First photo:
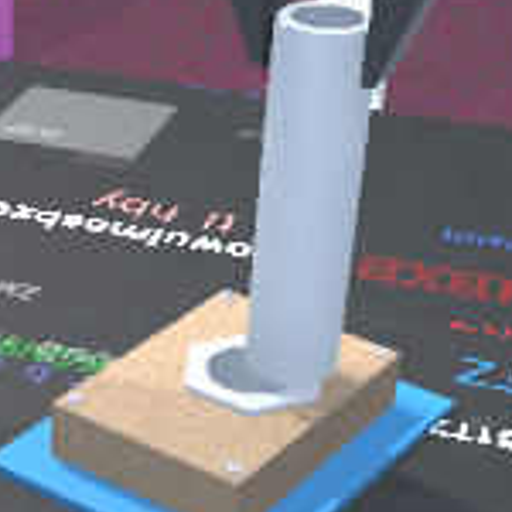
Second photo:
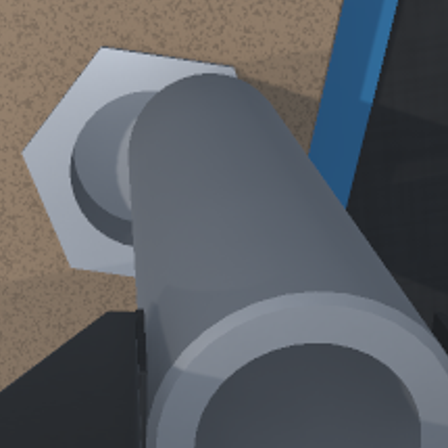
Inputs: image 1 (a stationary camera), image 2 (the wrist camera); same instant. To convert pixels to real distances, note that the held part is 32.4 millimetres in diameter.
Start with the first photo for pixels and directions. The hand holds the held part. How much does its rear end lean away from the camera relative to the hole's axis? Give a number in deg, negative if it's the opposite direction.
0

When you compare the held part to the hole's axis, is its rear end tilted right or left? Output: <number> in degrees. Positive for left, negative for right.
0
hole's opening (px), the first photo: (253, 369)
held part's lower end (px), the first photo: (290, 360)
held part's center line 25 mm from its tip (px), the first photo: (297, 298)
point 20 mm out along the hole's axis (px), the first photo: (257, 320)
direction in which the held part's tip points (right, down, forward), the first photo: [0.00, 0.83, 0.56]
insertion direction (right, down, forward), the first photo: [0.01, 0.83, 0.55]
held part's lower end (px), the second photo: (206, 154)
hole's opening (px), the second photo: (148, 172)
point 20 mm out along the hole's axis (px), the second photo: (151, 197)
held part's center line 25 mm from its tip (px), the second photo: (217, 186)
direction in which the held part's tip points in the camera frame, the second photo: [0.01, -0.43, 0.90]
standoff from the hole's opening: 4.7 mm
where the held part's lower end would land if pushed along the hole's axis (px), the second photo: (205, 149)
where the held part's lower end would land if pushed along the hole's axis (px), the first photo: (289, 372)
